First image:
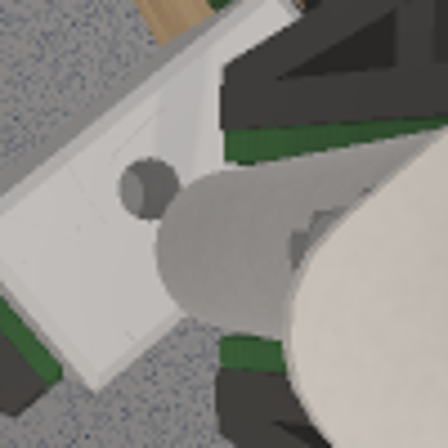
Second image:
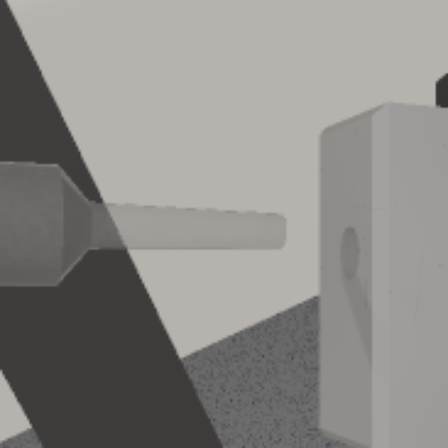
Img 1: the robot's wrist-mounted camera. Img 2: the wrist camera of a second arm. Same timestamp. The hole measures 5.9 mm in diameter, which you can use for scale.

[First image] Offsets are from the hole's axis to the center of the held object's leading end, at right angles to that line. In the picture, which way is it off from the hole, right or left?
right
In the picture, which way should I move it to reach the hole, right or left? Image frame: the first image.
left
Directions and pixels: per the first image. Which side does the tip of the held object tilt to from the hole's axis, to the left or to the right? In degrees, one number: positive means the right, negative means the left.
0
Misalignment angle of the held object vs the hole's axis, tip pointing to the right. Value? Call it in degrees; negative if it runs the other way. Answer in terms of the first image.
0
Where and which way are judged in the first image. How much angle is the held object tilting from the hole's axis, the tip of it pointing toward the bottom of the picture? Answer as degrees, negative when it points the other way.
0
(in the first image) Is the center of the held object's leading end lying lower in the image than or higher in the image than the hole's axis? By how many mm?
5.6 mm lower
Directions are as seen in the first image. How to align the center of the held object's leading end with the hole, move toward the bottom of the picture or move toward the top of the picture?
Up
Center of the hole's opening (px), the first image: [149, 189]
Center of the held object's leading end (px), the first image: [176, 248]
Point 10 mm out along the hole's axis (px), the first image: [169, 185]
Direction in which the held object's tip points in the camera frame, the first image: [-0.27, 0.02, 0.96]
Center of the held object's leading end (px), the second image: [281, 230]
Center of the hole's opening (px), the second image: [349, 252]
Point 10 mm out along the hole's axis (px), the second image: [262, 251]
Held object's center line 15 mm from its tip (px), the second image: [144, 227]
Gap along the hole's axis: 6.3 mm
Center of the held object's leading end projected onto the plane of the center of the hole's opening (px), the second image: [333, 232]
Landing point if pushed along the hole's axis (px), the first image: [163, 248]
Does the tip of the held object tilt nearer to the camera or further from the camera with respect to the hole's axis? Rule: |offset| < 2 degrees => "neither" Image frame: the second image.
neither
